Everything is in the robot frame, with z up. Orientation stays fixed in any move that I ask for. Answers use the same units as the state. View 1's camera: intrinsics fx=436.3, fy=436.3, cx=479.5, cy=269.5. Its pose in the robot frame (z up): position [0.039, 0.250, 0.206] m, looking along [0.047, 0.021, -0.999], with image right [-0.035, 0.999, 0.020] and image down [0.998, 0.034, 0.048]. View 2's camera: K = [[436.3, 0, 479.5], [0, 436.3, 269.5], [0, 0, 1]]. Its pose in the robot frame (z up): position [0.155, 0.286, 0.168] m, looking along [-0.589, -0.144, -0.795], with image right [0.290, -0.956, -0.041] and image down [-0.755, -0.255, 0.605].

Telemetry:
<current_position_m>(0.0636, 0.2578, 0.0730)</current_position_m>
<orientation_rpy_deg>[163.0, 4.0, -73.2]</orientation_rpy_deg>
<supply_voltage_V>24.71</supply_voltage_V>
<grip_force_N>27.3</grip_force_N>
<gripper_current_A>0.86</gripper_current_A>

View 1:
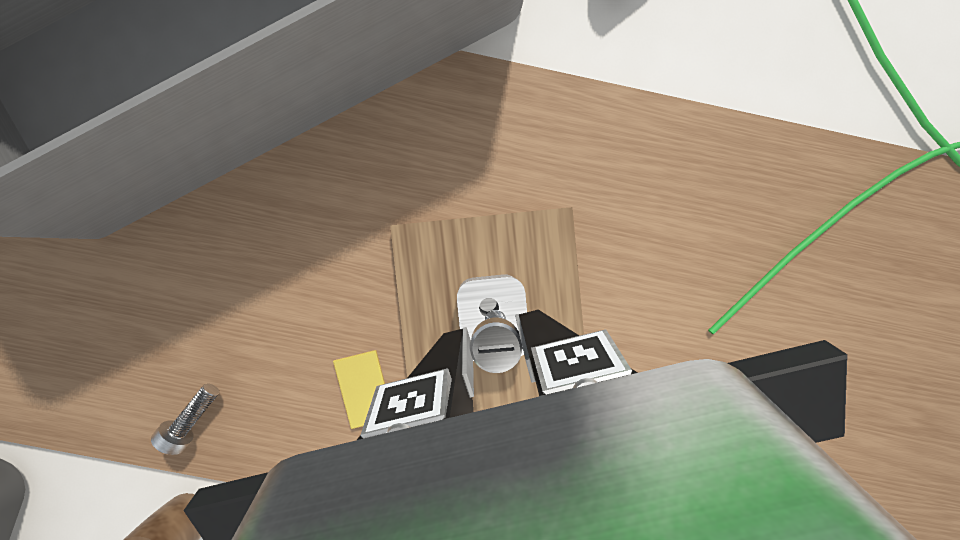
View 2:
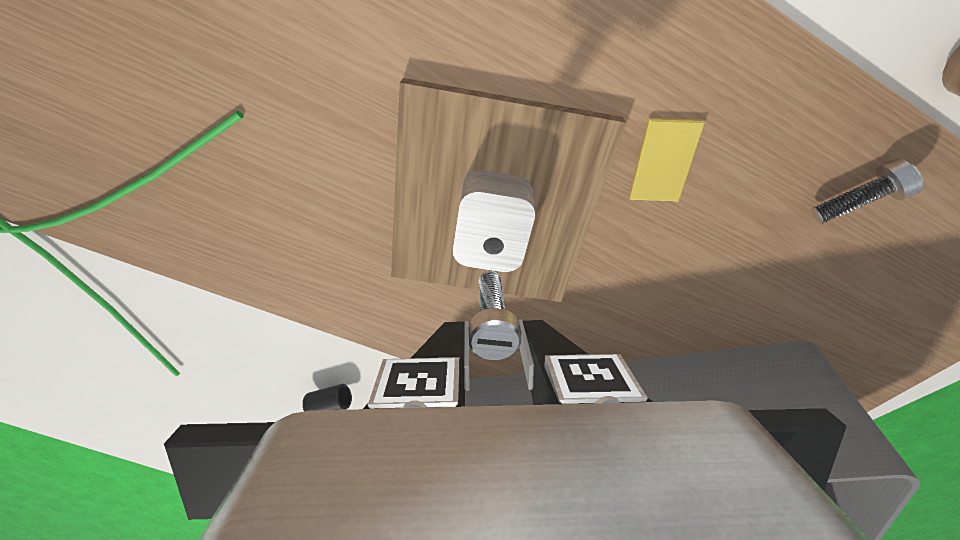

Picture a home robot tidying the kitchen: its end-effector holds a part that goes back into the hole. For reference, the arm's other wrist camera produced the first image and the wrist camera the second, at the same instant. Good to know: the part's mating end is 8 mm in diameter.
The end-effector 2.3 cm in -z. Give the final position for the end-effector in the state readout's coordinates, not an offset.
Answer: (0.0636, 0.2578, 0.0500)

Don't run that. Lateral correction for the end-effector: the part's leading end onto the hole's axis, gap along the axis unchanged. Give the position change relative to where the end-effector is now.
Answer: (-0.0013, -0.0014, 0.0000)
